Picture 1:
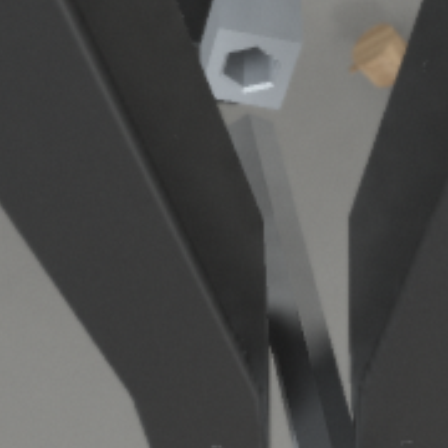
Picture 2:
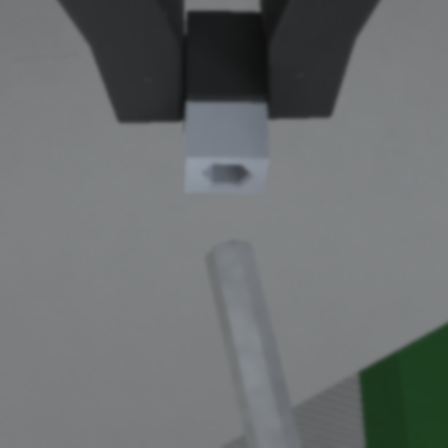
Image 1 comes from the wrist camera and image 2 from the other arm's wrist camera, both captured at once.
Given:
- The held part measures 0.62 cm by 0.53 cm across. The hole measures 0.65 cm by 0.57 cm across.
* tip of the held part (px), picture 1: (249, 134)
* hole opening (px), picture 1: (249, 70)
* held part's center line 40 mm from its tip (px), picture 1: (307, 374)
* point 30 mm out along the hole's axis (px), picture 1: (249, 269)
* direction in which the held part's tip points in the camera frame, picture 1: [-0.18, -0.66, 0.73]
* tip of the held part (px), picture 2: (227, 248)
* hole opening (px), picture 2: (225, 176)
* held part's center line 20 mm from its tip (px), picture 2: (265, 406)
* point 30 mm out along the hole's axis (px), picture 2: (230, 404)
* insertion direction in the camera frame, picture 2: [-0.03, -0.81, 0.58]
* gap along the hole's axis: 10 mm
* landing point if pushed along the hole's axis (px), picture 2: (225, 175)
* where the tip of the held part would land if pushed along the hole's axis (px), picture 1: (249, 69)
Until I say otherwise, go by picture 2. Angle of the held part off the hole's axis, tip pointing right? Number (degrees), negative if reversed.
-11.6
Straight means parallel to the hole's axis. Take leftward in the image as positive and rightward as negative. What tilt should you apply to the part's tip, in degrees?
-11.6°
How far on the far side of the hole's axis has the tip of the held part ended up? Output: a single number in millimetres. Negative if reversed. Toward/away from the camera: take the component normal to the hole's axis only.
0
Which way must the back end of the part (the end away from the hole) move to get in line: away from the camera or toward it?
Toward it
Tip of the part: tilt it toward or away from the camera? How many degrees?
Away, 6.3°
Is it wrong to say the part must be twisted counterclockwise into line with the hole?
Yes
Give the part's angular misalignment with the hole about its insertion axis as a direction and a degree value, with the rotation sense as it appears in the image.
anticlockwise 13.9 deg
